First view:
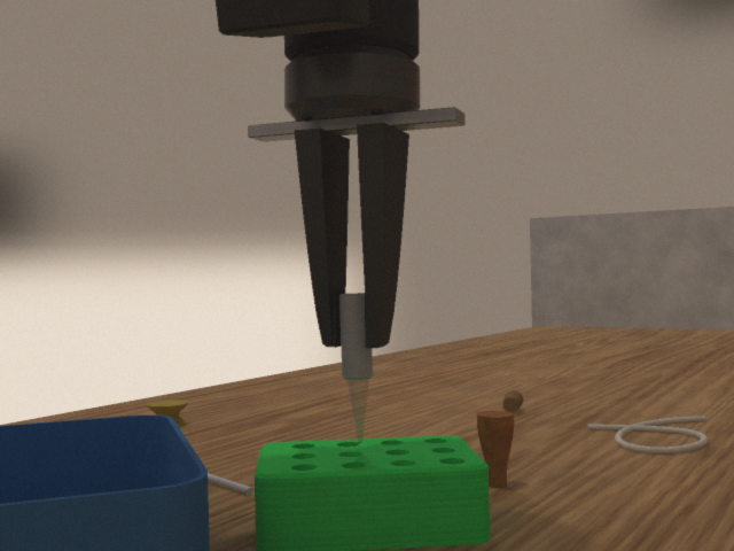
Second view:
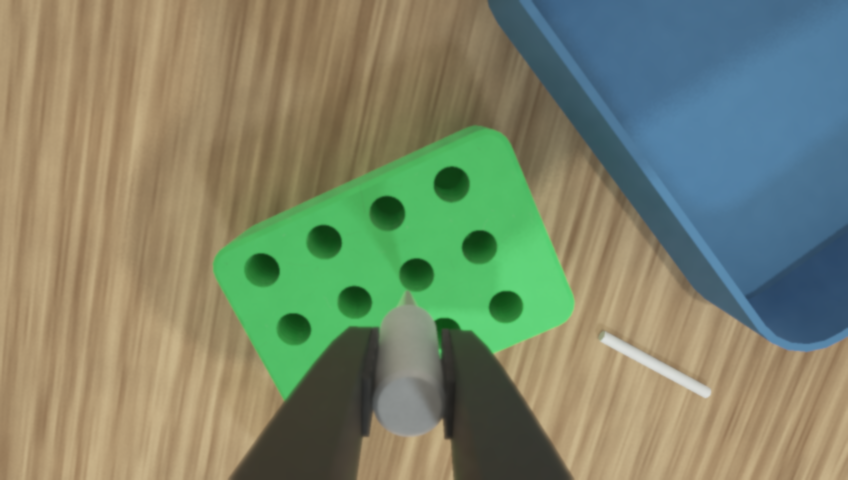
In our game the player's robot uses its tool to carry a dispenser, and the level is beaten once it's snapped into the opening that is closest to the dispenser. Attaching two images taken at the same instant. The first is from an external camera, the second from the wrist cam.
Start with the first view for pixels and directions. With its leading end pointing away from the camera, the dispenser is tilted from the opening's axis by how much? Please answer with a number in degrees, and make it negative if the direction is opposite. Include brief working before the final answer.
If it were straight, the dispenser would be seen about 78° from end-on
It's seen about 79° from end-on
Its back end leans 79 - 78 = 1° away from the camera, so its leading end points toward the camera
Answer: -1
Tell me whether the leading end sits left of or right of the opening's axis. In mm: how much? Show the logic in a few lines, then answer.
Leading end at (360, 442), opening at (350, 454)
Gap along the axis ≈ 4.6 mm
Pushed straight in, it lands at (360, 452)
Its miss has a component of 9.4 px right
Scale that way ≈ 2.19 px/mm
Offset = 9.4 / 2.19 = 4.3 mm
Answer: 4.3 mm right
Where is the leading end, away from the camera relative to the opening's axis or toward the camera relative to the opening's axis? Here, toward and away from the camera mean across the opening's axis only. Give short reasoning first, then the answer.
The first view: leading end at (360, 442), opening at (350, 454)
The second view: leading end at (407, 293), opening at (416, 275)
Let g be the gap along the axis, d the offset away from the first view's camera, and s the offset to the right in the first view
s ≈ 4.3 mm
In the first view it looks 5.2 mm out along the axis: 0.98 g + 0.22 d = 5.2
In the second view it looks 5.6 mm out along the axis: 0.28 g + 0.9 d + 0.32 s = 5.6
Solving: g = 4.6 mm, d = 3.3 mm
Answer: Away
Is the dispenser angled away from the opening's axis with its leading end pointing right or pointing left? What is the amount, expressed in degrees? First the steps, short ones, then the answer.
Leading end at (360, 442)
50 mm back along its center line: (356, 333)
If it were straight, that would be at (357, 333)
The difference has a component of 1.5 px left
At about 2.18 px/mm, that's 1.5 / 2.18 = 0.7 mm
Its back end leans asin(0.7 / 50) = 1° that way, so its leading end points right
Answer: 1 deg right
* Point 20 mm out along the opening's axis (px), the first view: (349, 410)
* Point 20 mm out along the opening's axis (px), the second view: (417, 295)
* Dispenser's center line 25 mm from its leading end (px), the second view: (407, 323)
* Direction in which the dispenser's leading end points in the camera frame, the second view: [-0.03, -0.23, 0.97]
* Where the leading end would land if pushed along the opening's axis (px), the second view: (407, 289)
